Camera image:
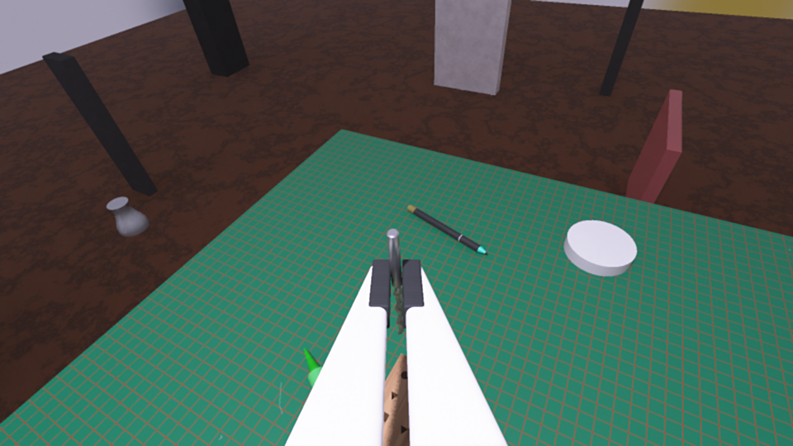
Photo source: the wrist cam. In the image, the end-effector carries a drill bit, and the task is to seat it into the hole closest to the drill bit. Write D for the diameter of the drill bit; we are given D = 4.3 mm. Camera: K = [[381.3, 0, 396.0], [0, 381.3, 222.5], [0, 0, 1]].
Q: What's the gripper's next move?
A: It's lined up and straight, so guide it straight in.
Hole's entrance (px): (404, 375)
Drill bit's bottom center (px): (401, 331)
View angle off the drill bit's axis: 30 degrees
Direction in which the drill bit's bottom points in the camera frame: [0.05, 0.72, 0.69]
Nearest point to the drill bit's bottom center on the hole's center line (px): (401, 331)
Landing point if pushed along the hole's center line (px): (405, 375)
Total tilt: 0 degrees
